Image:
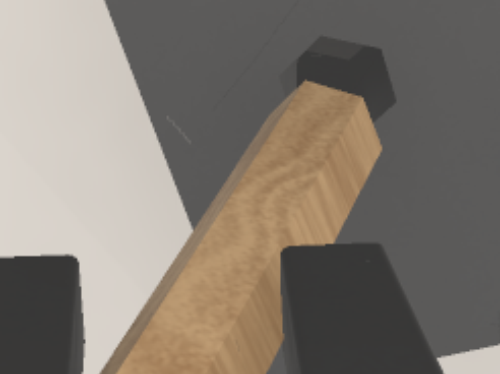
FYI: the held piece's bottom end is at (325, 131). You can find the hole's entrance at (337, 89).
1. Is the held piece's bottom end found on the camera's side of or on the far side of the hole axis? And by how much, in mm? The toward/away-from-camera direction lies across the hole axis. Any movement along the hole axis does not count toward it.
Far side, 2 mm

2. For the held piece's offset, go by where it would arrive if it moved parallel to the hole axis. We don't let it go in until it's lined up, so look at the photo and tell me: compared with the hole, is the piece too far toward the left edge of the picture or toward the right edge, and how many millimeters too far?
Toward the left edge, 1 mm

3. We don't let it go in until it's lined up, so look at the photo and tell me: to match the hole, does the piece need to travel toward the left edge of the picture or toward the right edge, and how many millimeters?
Toward the right edge, 1 mm

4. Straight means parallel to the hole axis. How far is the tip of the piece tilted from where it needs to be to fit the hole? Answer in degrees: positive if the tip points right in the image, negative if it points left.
+18°

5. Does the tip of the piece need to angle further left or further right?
Further left

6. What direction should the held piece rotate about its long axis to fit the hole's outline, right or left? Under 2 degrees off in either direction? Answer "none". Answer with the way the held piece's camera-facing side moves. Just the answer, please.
Right

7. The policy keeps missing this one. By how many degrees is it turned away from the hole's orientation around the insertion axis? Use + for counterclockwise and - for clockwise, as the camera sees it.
4°

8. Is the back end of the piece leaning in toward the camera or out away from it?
away

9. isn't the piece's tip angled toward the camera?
yes

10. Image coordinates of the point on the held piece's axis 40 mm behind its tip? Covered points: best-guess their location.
(191, 360)

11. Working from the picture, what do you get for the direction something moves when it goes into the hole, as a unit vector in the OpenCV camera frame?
[0.10, -0.48, 0.87]

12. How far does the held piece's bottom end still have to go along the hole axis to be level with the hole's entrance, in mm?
7 mm

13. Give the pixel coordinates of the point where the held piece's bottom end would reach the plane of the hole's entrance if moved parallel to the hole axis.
(325, 103)
